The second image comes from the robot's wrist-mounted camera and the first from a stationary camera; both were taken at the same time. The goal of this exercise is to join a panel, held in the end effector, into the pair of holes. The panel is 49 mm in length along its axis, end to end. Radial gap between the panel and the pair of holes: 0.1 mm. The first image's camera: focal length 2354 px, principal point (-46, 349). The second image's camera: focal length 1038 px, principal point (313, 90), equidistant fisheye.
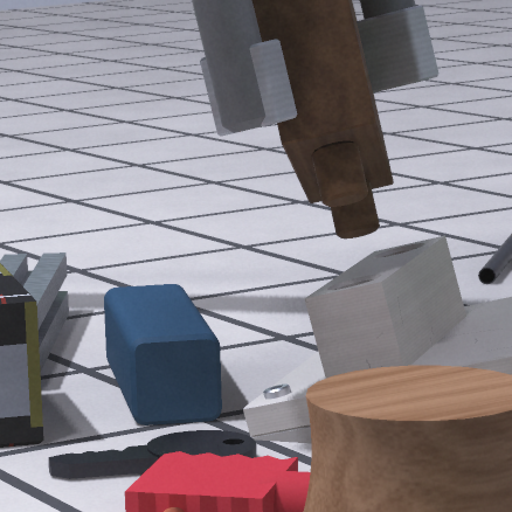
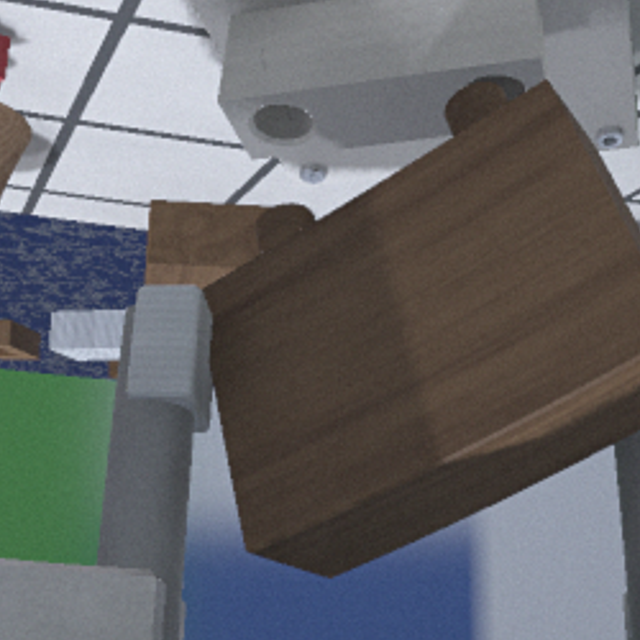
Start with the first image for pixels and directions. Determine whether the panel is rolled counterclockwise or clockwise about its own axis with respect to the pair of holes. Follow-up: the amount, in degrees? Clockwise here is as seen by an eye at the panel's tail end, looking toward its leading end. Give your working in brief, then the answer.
Across its leading end, its midline runs from (331, 222) to (374, 212)
Matched to the pair of holes, that would run from (332, 223) to (372, 211)
So it's rolled about 17° counterclockwise
Answer: 17 degrees counterclockwise
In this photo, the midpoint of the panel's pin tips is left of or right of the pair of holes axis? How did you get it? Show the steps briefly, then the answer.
Leading end at (352, 217), pair of holes at (377, 265)
Gap along the axis ≈ 10.5 mm
Pushed straight in, it lands at (366, 268)
Its miss has a component of 11.6 px left
Scale that way ≈ 5.19 px/mm
Offset = 11.6 / 5.19 = 2.2 mm
Answer: left
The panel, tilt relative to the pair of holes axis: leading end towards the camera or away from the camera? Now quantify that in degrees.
18 degrees towards
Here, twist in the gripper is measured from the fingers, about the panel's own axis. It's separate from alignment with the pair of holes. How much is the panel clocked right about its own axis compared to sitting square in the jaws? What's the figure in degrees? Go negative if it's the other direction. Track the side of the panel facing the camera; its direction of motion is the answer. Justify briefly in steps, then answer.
Across its leading end, its midline runs from (331, 222) to (374, 212)
Square in the fingers, that would run from (334, 223) to (370, 211)
So it's rolled about 29° right
Answer: 29
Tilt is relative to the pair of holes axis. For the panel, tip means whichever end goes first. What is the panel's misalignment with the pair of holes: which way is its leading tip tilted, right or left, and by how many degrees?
Left, 2 degrees
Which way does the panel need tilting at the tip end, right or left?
Right
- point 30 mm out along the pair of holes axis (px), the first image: (338, 117)
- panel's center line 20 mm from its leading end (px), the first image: (330, 120)
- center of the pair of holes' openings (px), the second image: (386, 112)
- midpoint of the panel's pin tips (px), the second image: (376, 163)
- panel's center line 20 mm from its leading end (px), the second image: (415, 275)
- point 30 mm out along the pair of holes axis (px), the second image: (380, 294)
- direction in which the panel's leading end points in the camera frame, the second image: [-0.21, -0.67, 0.71]
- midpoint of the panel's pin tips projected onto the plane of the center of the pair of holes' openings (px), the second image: (378, 104)
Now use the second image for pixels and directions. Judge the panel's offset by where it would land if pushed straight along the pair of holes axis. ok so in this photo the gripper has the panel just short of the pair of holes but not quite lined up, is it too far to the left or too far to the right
too far to the left
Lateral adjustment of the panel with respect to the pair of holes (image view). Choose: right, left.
Right
